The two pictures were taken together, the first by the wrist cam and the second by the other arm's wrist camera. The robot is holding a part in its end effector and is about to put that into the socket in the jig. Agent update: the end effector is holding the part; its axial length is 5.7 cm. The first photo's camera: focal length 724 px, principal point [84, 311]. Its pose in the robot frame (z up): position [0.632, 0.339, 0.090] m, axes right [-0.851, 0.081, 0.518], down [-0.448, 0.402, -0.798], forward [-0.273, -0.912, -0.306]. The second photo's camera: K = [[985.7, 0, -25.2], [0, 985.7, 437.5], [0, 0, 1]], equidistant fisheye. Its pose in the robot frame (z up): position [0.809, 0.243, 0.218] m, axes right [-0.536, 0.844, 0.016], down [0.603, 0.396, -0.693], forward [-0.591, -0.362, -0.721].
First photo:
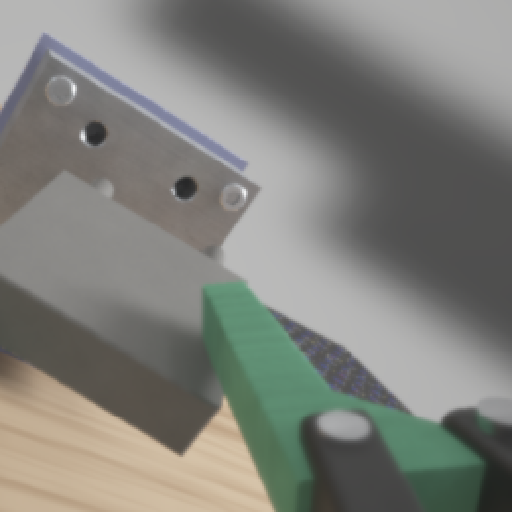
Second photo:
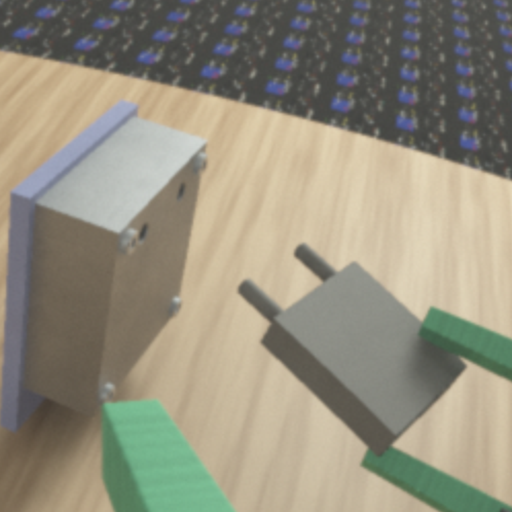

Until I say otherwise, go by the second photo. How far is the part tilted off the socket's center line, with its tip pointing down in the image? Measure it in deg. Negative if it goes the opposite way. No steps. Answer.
-20

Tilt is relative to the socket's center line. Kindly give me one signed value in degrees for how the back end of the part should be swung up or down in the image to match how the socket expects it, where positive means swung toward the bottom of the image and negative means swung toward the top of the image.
-20°

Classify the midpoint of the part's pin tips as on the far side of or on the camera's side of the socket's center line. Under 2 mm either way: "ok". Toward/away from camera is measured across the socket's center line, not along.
far side

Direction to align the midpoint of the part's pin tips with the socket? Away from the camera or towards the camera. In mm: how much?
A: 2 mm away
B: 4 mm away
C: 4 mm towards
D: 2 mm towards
C

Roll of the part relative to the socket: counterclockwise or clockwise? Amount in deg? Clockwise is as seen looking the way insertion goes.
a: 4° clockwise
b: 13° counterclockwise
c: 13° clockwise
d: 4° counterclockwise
d

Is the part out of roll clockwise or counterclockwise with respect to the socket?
counterclockwise

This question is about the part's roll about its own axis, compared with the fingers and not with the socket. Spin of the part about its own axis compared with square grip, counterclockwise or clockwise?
clockwise

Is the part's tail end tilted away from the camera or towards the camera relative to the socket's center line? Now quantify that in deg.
towards, 7°

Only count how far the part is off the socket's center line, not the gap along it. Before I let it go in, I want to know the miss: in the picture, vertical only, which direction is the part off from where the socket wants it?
Down

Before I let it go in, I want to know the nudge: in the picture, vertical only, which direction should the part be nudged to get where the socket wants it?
Up

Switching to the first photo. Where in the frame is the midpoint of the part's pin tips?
[157, 222]

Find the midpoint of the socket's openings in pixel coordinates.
[141, 162]

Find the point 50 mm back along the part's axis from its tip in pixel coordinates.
[90, 335]

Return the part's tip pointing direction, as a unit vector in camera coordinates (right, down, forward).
[0.28, -0.43, 0.86]

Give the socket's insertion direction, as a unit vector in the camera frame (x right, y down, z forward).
[-0.08, -0.40, 0.91]

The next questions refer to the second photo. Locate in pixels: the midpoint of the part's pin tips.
[271, 265]

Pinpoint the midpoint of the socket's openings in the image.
[163, 211]

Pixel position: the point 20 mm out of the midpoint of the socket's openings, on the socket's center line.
[230, 235]

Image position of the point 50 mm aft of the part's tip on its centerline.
[406, 391]

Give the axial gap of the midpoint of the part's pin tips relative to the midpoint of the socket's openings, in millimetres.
33 mm

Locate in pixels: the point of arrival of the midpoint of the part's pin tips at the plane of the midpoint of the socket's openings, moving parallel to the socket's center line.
[163, 224]

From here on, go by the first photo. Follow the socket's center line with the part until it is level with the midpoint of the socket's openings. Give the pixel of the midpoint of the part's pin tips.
[134, 183]
